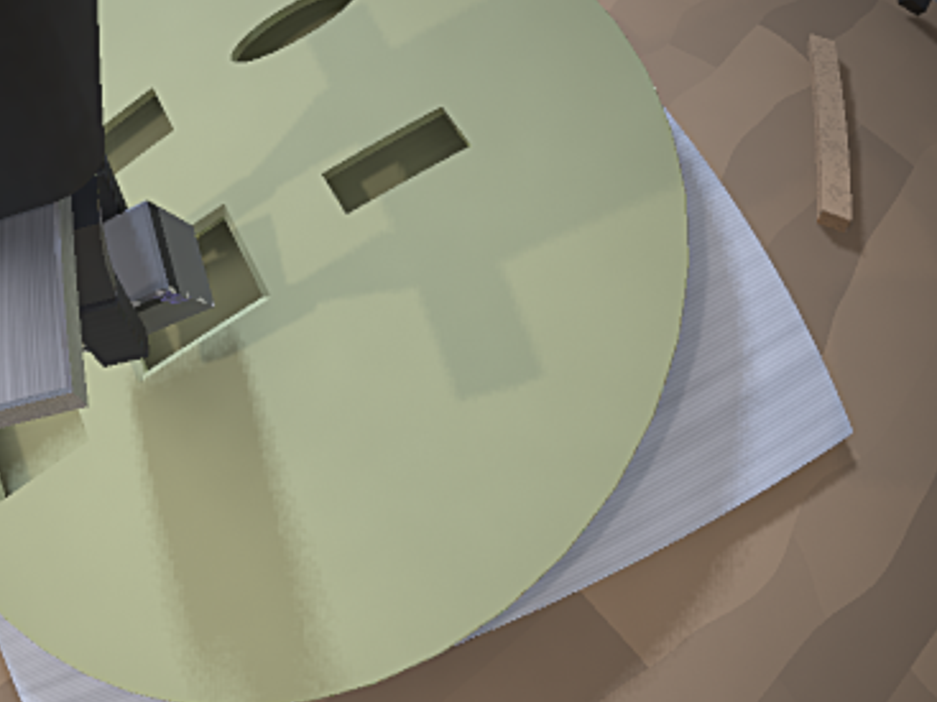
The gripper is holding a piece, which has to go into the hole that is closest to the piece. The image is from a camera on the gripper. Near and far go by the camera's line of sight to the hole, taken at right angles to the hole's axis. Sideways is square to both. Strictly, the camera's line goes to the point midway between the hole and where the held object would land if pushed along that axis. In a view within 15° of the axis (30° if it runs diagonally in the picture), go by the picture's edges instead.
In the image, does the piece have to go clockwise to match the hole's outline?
No.
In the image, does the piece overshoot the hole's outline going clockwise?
Yes.
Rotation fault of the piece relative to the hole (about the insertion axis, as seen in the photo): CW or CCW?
CW
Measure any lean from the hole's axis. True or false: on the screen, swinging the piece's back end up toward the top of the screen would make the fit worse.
False
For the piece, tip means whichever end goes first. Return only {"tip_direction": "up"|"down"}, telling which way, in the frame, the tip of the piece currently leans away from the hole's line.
{"tip_direction": "up"}
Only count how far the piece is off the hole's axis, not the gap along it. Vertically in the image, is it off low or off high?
Low
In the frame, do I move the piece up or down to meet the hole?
up
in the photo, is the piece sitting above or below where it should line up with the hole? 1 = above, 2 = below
2
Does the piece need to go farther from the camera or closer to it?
Closer to the camera, by 2 mm.
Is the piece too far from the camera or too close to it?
Too far from the camera, by 2 mm.
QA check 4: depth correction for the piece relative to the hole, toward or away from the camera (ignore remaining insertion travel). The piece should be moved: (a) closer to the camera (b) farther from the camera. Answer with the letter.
a
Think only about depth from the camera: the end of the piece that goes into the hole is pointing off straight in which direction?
Away from the camera
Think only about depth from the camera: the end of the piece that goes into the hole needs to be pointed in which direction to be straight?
Toward the camera
